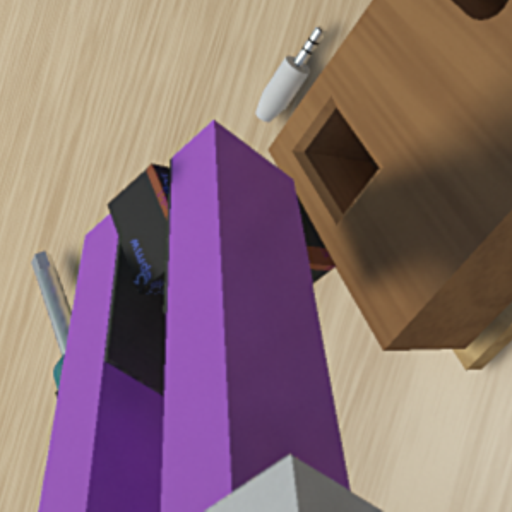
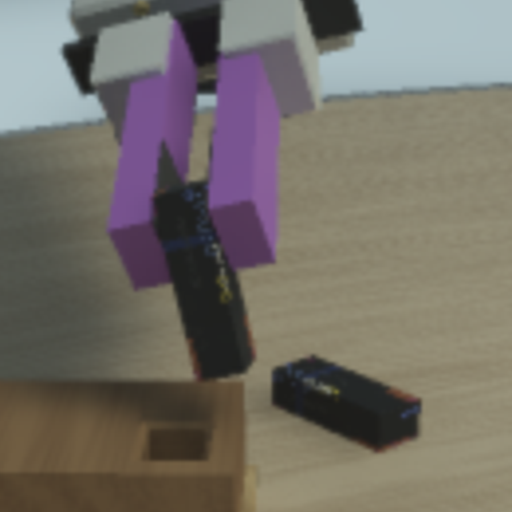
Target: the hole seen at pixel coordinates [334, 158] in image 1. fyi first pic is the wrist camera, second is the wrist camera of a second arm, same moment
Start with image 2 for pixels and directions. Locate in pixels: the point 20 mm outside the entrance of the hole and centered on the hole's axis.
x=170, y=363

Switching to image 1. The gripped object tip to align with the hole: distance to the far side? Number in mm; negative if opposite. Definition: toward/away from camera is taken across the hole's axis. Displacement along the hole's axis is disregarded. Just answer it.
+2.7

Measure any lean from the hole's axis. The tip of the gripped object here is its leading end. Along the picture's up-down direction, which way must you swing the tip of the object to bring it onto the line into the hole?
Upward

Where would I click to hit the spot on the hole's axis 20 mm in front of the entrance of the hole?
x=266, y=148

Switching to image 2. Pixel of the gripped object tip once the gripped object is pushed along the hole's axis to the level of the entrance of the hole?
x=228, y=415

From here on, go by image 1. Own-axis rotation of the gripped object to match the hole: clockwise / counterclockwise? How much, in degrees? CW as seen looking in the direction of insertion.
7° counterclockwise

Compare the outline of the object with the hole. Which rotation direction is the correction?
Counterclockwise

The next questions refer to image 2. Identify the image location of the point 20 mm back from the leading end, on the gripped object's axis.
x=208, y=291

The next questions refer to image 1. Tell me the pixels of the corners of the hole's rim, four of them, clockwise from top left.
x=331, y=105, x=374, y=167, x=337, y=214, x=298, y=151

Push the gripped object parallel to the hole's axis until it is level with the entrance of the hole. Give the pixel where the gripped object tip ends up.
x=337, y=248

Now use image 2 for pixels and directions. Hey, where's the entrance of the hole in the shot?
x=174, y=440

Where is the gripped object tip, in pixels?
x=227, y=369

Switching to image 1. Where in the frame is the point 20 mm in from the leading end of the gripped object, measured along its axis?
x=238, y=238

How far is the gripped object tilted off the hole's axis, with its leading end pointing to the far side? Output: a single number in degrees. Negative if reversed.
+15

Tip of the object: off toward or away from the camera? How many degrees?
Away, 15°

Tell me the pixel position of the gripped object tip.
x=295, y=245

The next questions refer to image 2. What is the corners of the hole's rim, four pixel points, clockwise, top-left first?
x=147, y=423, x=207, y=423, x=201, y=458, x=139, y=457

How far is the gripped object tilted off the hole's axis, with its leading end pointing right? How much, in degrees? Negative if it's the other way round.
+11

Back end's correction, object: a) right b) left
a
